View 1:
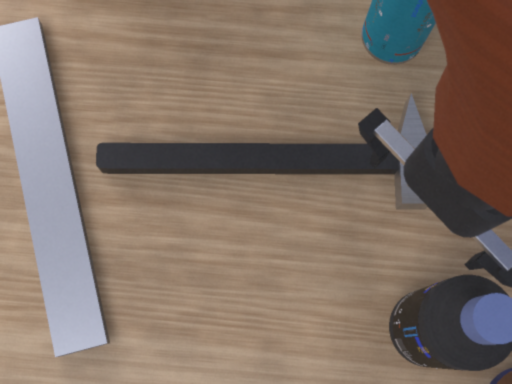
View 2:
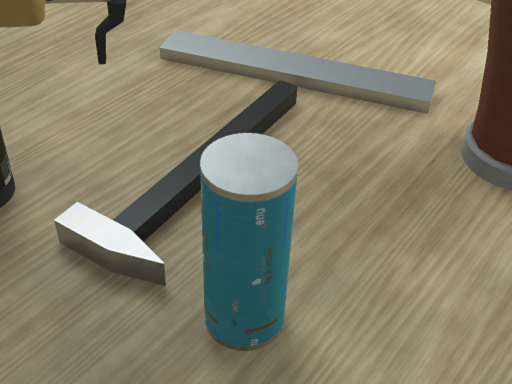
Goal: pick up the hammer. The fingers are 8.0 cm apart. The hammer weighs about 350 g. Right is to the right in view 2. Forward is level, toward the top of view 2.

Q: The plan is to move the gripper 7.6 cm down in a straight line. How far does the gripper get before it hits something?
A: About 3.1 cm
